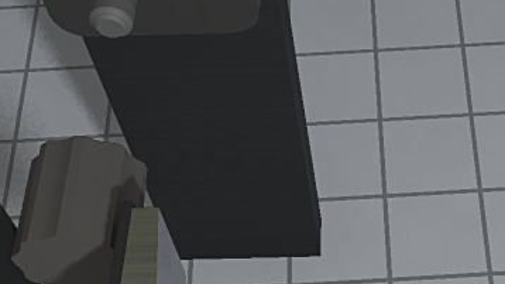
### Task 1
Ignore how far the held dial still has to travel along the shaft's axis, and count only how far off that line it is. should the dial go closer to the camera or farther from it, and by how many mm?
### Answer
closer to the camera, 2 mm
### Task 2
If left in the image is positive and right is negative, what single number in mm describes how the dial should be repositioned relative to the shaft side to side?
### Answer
+1 mm
